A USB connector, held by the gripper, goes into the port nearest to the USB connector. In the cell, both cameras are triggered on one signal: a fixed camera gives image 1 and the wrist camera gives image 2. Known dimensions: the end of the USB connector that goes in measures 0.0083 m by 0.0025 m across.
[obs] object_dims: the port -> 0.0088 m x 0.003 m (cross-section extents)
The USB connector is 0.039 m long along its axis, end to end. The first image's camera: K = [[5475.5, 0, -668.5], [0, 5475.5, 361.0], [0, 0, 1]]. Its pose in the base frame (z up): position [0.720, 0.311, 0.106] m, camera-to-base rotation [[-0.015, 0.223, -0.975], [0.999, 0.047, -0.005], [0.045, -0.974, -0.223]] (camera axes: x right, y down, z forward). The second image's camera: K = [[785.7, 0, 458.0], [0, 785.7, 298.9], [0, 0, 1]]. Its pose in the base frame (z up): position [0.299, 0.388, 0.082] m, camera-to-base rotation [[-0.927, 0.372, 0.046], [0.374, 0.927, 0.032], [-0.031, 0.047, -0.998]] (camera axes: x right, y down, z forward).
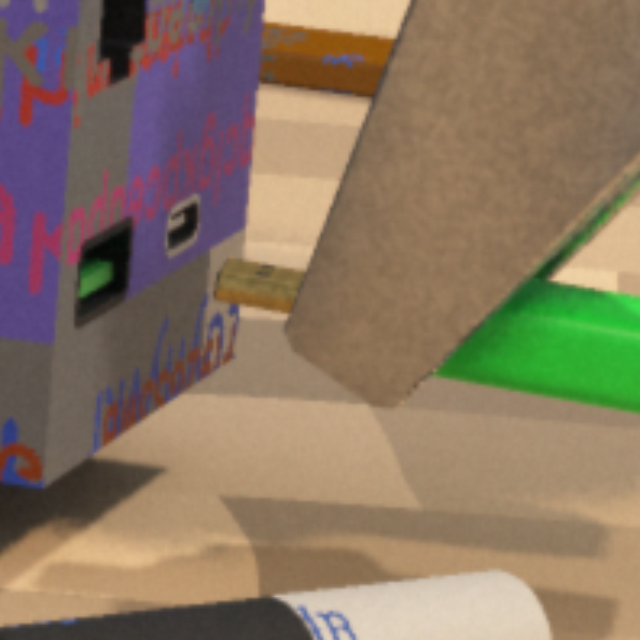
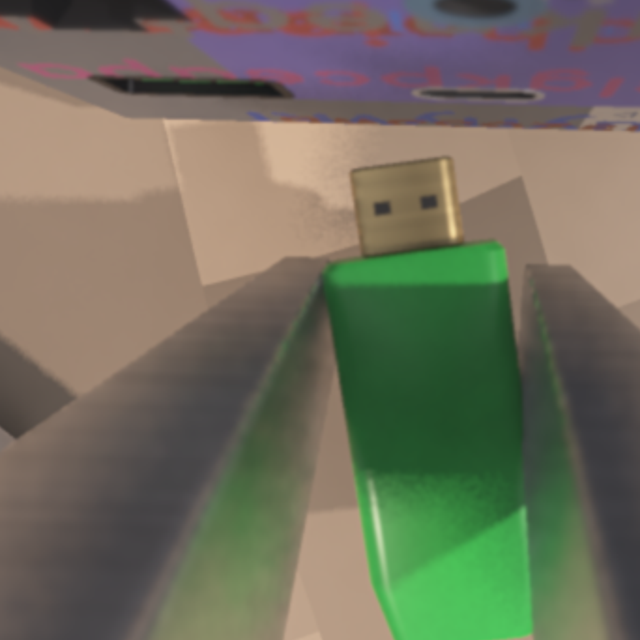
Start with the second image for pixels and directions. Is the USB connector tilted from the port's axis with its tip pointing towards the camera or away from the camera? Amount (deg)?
4.4° towards
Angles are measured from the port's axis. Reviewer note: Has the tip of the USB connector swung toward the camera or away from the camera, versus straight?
The tip has swung 4.4° toward the camera.
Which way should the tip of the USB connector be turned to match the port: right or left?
Right
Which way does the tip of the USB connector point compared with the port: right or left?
Left
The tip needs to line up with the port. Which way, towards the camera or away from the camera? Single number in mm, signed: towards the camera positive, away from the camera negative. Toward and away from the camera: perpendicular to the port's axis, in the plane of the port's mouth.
+3.0
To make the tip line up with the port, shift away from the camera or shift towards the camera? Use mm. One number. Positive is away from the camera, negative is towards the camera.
-3.0
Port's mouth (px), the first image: [182, 225]
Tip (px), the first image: [220, 278]
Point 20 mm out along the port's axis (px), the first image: [432, 257]
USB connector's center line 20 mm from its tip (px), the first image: [478, 325]
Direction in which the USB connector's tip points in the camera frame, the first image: [-0.96, -0.18, 0.23]
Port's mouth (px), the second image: [477, 94]
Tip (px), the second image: [400, 162]
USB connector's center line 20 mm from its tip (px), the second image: [435, 408]
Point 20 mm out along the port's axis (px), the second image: [469, 360]
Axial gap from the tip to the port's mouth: 4.9 mm
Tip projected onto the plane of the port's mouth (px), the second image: [402, 99]
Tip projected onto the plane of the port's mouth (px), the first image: [159, 270]
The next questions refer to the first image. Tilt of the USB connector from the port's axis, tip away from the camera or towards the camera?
Towards
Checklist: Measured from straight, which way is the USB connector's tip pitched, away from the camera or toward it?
The tip is pitched 10.1° toward the camera.
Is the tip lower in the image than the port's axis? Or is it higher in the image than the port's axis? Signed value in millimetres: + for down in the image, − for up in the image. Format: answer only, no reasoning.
+3.7
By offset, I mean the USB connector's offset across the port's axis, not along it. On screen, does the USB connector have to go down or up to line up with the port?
Up
